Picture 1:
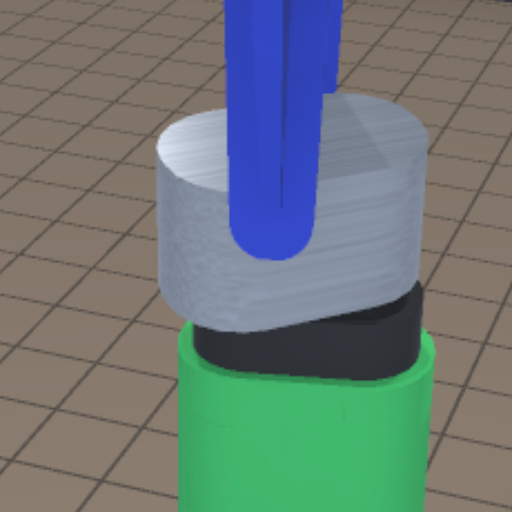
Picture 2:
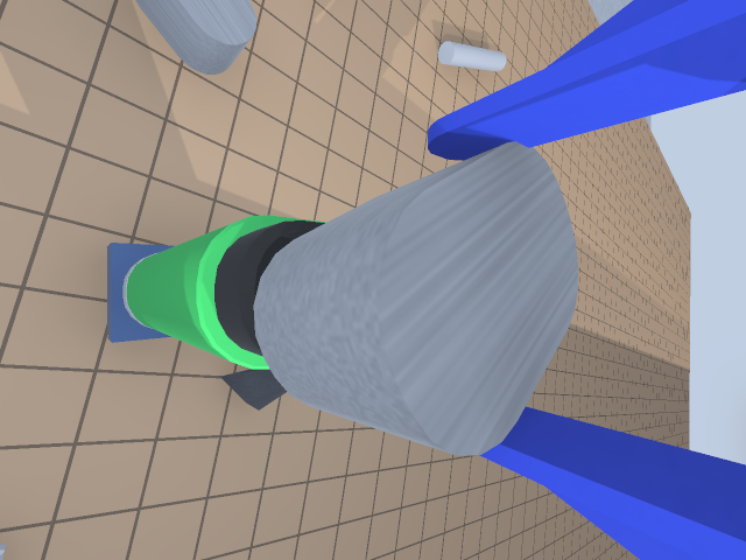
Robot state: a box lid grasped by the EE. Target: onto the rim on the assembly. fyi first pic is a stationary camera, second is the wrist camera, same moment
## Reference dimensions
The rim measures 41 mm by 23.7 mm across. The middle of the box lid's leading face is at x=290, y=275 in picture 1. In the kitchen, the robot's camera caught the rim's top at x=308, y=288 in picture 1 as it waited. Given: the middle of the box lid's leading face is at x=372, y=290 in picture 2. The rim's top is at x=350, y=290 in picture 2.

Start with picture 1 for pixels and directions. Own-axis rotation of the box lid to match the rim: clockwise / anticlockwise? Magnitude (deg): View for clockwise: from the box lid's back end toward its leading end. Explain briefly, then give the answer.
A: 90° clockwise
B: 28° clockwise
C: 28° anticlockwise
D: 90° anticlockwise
Across its leading end, its midline runs from x=164, y=300 to x=409, y=251
Matched to the rim, that would run from x=159, y=265 to x=421, y=285
So it's rolled about 28° anticlockwise
So: B
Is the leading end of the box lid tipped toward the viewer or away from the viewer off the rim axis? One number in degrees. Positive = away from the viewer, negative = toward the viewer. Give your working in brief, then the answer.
Leading end at x=290, y=275
10 mm back along its center line: x=291, y=226
If it were straight, that would be at x=291, y=224
The difference has a component of 1.9 px toward the viewer
At about 2.58 px/mm, that's 1.9 / 2.58 = 0.7 mm
Its back end leans asin(0.7 / 10) = 4° that way, so its leading end points away from the viewer
So: +4
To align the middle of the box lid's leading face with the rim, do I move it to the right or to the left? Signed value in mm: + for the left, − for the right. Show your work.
Leading end at x=290, y=275, rim at x=308, y=288
Gap along the axis ≈ 2.3 mm
Pushed straight on, it lands at x=290, y=286
Its miss has a component of 18.6 px to the left
Scale that way ≈ 5.62 px/mm
Offset = 18.6 / 5.62 = 3.3 mm
So: -3.3
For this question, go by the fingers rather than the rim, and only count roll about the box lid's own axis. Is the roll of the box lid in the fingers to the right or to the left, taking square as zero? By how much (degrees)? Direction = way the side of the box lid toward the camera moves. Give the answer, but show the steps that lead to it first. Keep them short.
Across its leading end, its midline runs from x=164, y=300 to x=409, y=251
Square in the fingers, that would run from x=159, y=265 to x=421, y=285
So it's rolled about 28° to the right
So: Right, 28°
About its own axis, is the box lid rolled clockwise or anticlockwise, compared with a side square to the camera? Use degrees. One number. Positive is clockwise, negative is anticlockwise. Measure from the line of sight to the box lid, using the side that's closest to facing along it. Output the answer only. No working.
-23
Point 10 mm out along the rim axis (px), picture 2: x=388, y=290
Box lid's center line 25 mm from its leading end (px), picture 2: x=495, y=276
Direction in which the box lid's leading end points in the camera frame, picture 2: [-0.65, 0.10, 0.75]
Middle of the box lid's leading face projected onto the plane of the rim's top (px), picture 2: x=364, y=290
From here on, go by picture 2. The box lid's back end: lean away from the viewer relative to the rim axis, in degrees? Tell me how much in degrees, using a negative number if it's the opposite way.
0
